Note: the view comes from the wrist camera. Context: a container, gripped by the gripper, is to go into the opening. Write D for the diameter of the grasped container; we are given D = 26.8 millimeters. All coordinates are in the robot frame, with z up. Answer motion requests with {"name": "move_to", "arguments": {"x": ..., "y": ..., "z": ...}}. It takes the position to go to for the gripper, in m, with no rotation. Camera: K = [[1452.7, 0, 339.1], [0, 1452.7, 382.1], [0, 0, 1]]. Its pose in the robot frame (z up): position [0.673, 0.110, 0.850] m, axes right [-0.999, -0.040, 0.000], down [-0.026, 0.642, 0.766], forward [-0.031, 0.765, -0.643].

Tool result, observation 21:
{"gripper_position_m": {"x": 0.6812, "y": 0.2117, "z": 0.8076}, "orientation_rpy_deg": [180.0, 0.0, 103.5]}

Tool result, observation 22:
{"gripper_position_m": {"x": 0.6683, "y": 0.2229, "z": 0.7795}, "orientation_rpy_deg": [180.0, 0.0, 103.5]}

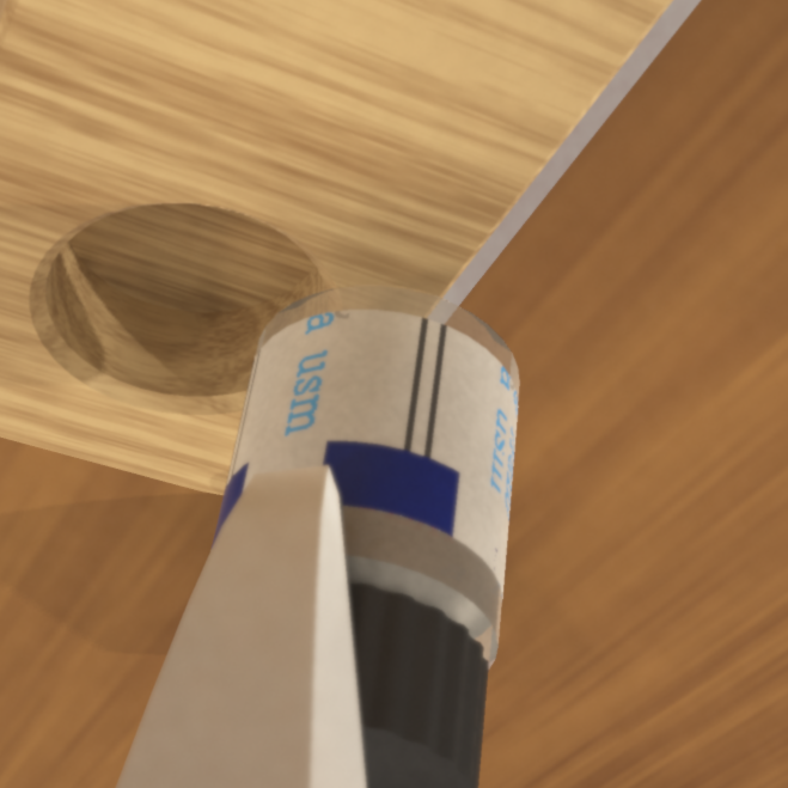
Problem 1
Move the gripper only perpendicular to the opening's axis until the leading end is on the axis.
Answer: {"name": "move_to", "arguments": {"x": 0.6896, "y": 0.2269, "z": 0.7795}}
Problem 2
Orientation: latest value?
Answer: [180.0, 0.0, 103.5]
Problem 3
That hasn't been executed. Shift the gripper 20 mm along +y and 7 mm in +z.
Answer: {"name": "move_to", "arguments": {"x": 0.6683, "y": 0.2429, "z": 0.7865}}
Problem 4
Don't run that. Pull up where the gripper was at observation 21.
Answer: {"x": 0.6812, "y": 0.2117, "z": 0.8076}
